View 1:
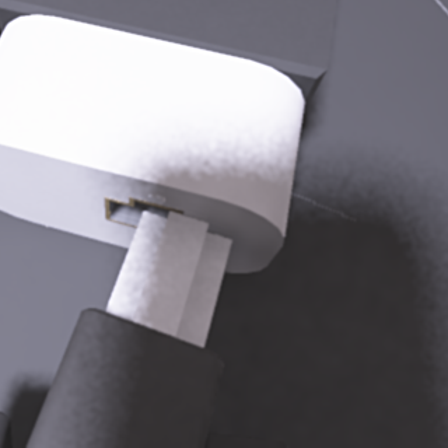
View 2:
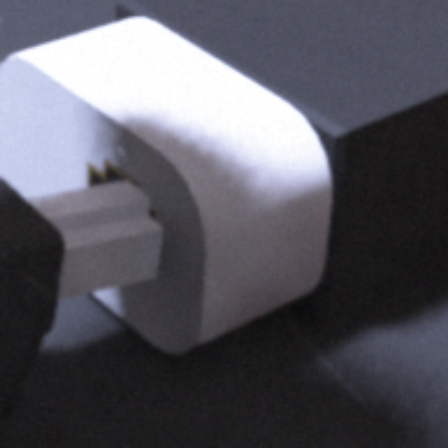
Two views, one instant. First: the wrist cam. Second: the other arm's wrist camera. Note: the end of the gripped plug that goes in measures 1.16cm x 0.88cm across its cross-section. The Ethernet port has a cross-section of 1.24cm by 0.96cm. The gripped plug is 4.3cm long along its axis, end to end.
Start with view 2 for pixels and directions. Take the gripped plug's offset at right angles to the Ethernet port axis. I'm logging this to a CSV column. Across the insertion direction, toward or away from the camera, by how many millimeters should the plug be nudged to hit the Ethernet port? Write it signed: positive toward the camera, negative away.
-3.9
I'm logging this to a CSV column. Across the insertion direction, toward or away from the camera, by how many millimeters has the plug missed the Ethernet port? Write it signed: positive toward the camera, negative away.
3.9
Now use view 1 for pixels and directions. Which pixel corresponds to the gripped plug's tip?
(184, 235)
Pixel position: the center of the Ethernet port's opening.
(153, 221)
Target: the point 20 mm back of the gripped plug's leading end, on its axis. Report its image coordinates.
(135, 389)
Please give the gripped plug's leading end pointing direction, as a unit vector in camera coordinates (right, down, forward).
[0.34, -0.74, 0.58]
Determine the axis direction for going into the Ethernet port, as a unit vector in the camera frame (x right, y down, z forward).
[0.27, -0.83, 0.48]
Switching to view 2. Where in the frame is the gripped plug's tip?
(134, 229)
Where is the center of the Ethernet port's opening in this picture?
(119, 216)
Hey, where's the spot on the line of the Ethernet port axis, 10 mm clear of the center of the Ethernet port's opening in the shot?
(51, 243)
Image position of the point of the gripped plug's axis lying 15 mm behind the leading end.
(25, 252)
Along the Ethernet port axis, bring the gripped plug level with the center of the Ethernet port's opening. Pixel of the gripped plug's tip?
(141, 226)
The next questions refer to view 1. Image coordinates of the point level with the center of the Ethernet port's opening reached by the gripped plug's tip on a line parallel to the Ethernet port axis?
(186, 228)
